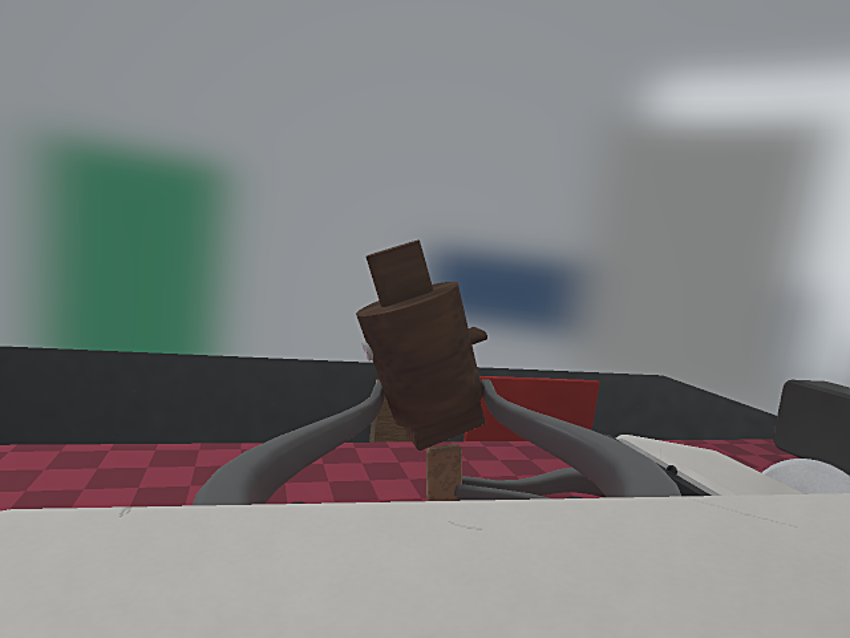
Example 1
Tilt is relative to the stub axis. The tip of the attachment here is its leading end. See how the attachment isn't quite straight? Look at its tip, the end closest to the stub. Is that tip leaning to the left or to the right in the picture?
Right
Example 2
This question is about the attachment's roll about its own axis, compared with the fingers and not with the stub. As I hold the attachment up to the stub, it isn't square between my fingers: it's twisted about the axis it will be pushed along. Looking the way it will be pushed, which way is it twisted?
Counterclockwise
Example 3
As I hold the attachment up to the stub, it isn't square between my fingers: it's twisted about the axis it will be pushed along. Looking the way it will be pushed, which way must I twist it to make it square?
Clockwise
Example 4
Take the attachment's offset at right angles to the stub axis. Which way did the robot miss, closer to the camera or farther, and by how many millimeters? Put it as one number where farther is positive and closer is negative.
-3.7 mm
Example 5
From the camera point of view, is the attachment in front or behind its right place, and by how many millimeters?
In front, 3.7 mm
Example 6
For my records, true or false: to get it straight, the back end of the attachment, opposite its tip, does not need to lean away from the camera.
False
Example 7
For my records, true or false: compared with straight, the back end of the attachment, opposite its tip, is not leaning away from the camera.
True
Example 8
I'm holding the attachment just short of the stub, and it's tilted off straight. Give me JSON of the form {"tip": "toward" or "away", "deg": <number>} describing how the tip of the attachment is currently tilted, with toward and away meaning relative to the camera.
{"tip": "away", "deg": 5}
